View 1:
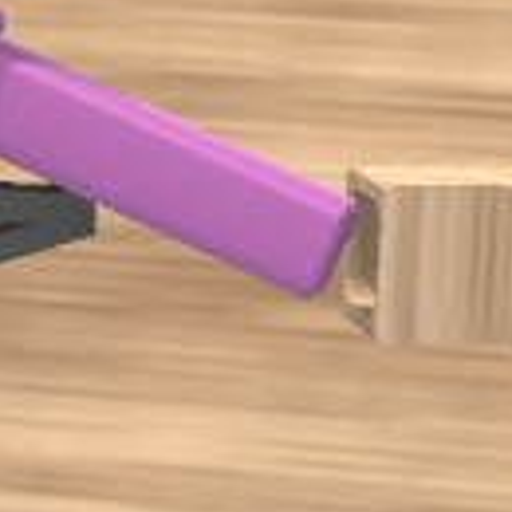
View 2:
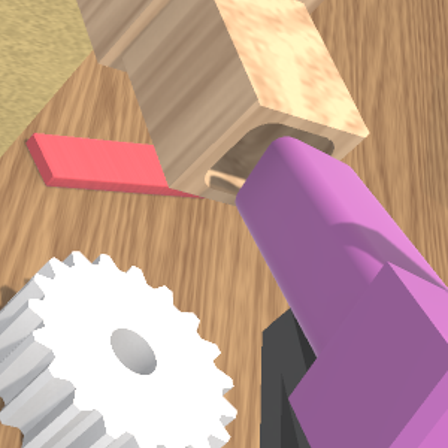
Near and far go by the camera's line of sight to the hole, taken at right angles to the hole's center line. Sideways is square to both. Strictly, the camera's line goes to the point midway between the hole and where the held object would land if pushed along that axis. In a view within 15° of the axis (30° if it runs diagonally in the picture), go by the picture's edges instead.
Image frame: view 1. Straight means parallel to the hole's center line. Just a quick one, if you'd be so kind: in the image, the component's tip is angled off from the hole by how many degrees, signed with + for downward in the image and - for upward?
+24°
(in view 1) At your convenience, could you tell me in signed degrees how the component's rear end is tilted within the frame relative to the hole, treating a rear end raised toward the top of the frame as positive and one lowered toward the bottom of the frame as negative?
+24°
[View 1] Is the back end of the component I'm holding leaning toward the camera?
No.
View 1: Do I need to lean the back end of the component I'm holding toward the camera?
Yes.
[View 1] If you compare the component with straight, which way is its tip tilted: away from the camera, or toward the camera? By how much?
Toward the camera, 20 degrees
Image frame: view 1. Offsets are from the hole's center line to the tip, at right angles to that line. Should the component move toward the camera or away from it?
away
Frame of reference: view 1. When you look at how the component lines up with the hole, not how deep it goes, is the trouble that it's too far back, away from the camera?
No
